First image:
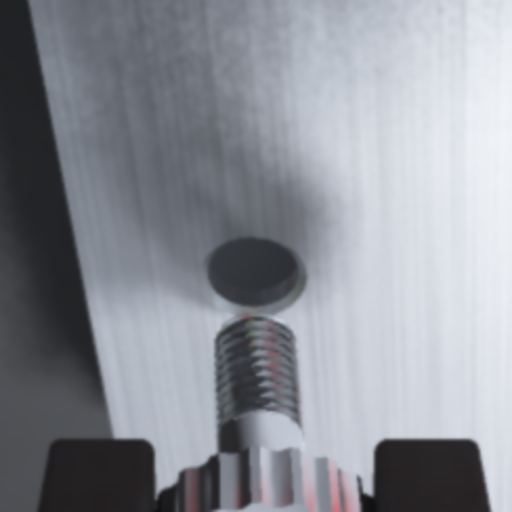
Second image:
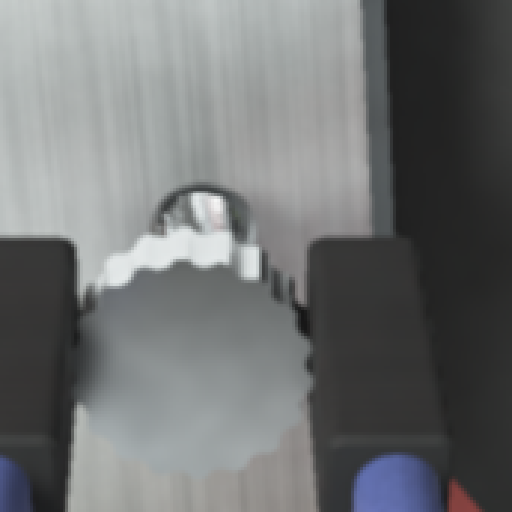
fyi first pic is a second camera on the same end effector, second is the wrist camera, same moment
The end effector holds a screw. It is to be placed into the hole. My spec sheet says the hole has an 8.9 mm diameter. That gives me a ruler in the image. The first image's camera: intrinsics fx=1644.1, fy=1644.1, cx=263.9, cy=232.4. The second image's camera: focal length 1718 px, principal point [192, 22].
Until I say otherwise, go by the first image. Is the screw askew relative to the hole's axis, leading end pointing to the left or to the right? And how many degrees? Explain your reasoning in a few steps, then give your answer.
Leading end at [255, 339]
20 mm back along its center line: [262, 506]
If it were straight, that would be at [254, 500]
The difference has a component of 8.7 px to the right
At about 11.71 px/mm, that's 8.7 / 11.71 = 0.7 mm
Its rear end leans asin(0.7 / 20) = 2° that way, so its leading end points to the left
So: left, 2°

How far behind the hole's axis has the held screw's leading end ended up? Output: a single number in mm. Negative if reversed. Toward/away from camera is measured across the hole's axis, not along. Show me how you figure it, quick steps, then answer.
The first image: leading end at [255, 339], hole at [253, 278]
The second image: leading end at [201, 230], hole at [203, 231]
Let g be the gap along the axis, d the offset away from the first image's camera, and s the offset to the right in the first image
s ≈ 0.2 mm
In the first image it looks 5.8 mm out along the axis: 0.66 g + 0.75 d = 5.8
In the second image it looks 0.0 mm out along the axis: 0.43 g - 0.9 d - 0.02 s = 0.0
Solving: g = 5.7 mm, d = 2.7 mm
So: 2.7

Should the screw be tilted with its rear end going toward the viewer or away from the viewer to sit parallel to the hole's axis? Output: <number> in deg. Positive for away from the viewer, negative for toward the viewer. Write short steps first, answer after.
If it were straight, the screw would be seen about 43° from end-on
It's seen about 45° from end-on
Its rear end leans 45 - 43 = 2° away from the viewer, so its leading end points toward the viewer
So: -2

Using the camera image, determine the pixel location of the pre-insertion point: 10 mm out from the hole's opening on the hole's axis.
[252, 349]

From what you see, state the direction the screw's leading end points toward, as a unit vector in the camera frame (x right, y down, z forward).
[-0.04, -0.67, 0.75]

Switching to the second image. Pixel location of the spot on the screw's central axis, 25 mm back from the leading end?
[191, 356]

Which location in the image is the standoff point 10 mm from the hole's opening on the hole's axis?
[204, 278]

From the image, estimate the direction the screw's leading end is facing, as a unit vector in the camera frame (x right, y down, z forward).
[0.04, -0.29, 0.96]

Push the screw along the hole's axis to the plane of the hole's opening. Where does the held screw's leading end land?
[201, 205]

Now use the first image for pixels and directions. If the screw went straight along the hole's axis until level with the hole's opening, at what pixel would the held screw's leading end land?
[255, 299]
